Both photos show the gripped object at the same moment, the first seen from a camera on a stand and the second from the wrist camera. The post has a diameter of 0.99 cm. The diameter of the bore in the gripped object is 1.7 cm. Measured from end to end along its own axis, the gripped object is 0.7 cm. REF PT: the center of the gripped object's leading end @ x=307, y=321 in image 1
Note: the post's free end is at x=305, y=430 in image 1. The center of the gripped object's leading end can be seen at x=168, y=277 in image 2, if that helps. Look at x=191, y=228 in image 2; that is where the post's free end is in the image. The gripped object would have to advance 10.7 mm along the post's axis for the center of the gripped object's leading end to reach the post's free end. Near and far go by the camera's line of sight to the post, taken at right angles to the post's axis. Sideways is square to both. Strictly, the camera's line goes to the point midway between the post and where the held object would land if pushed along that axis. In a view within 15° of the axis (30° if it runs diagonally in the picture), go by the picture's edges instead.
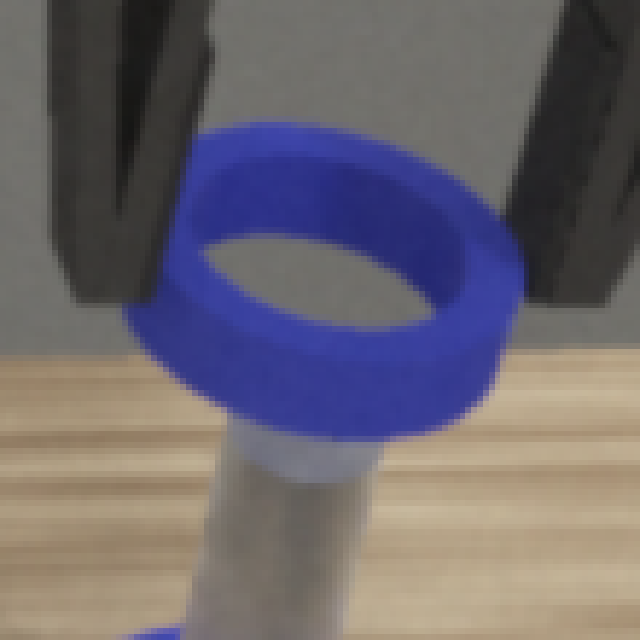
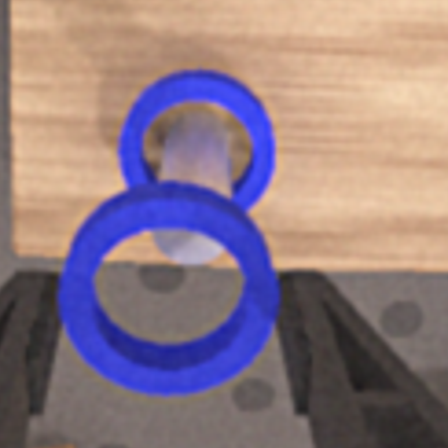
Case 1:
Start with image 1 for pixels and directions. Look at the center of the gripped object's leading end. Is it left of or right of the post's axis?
Left

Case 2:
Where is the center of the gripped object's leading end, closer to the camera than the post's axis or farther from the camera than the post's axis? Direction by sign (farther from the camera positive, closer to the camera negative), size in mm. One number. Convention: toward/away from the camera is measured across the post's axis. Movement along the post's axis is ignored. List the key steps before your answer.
Image 1: leading end at x=307, y=321, post at x=305, y=430
Image 2: leading end at x=168, y=277, post at x=191, y=228
Let g be the gap along the axis, d the offset away from image 1's camera, and s the offset to the right in image 1
s ≈ -1.3 mm
In image 1 it looks 6.6 mm out along the axis: 0.76 g + 0.65 d = 6.6
In image 2 it looks 5.8 mm out along the axis: 0.38 g - 0.87 d + 0.31 s = 5.8
Solving: g = 10.8 mm, d = -2.4 mm
=> -2.4
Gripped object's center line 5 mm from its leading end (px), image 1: x=324, y=259
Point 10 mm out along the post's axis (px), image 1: x=331, y=311
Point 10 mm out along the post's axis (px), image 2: x=188, y=261
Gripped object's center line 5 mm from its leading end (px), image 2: x=168, y=295
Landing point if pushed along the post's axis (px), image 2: x=173, y=240
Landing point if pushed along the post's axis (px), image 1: x=279, y=450

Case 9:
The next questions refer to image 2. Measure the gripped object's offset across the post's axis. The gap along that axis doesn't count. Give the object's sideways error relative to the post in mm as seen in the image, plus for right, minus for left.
-2.0 mm

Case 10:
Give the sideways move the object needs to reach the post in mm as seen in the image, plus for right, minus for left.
+2.0 mm

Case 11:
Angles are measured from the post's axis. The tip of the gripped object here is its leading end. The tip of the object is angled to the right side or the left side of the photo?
It is angled to the left side.

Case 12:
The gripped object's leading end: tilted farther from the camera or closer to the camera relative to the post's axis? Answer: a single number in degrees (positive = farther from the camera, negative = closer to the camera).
1
